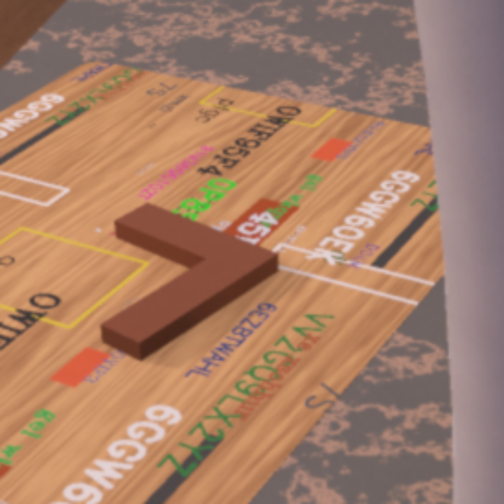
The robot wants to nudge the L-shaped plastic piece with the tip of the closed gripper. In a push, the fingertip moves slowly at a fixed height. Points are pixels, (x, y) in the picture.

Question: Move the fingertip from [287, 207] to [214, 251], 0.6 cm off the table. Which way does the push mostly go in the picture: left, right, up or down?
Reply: left

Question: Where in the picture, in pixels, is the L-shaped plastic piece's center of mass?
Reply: [186, 272]

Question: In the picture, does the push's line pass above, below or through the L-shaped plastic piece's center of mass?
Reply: Through it

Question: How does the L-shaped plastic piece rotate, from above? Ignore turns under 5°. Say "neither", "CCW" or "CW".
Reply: neither
